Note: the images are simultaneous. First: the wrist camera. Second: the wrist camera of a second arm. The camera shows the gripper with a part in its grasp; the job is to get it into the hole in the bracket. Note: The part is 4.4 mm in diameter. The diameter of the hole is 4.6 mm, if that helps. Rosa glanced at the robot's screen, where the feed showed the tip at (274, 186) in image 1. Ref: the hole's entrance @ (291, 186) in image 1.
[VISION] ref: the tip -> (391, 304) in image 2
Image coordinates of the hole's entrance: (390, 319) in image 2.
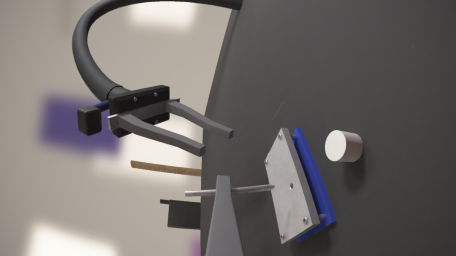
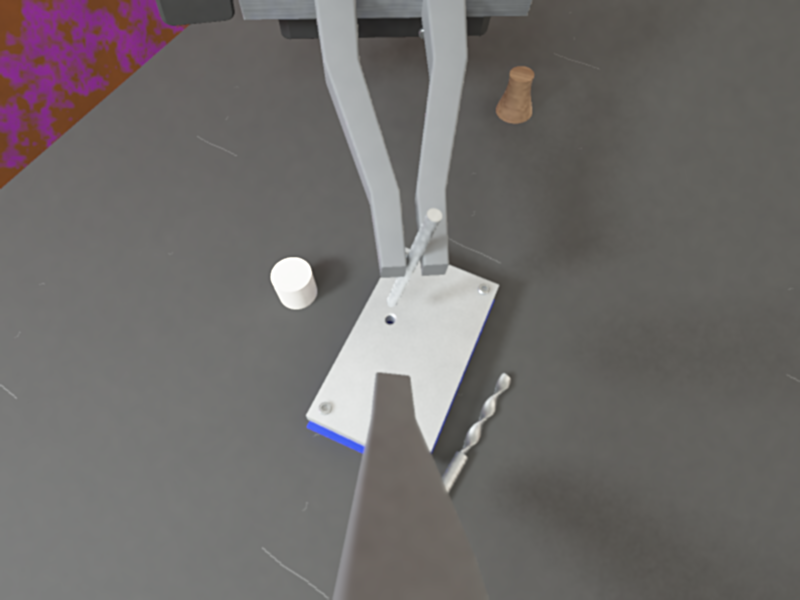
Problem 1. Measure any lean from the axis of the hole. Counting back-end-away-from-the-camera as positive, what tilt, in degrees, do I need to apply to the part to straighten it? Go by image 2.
2 degrees
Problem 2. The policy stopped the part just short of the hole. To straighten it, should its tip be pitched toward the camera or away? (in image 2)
Its tip should be pitched toward the camera.
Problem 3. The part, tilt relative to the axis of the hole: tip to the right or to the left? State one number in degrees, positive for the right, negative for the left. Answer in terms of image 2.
-10
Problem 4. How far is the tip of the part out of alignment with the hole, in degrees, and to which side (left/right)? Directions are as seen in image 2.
10 degrees, left
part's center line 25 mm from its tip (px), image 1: (240, 190)
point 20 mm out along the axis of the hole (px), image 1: (267, 186)
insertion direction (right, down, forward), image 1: [0.98, 0.08, 0.17]
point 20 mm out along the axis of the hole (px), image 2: (391, 297)
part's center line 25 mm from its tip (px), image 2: (404, 276)
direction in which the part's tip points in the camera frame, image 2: [-0.20, 0.39, 0.90]
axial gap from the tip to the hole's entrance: 14.6 mm
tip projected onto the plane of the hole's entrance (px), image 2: (390, 319)
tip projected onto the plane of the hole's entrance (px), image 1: (291, 186)
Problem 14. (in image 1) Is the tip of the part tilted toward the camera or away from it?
toward
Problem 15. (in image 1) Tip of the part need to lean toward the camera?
No
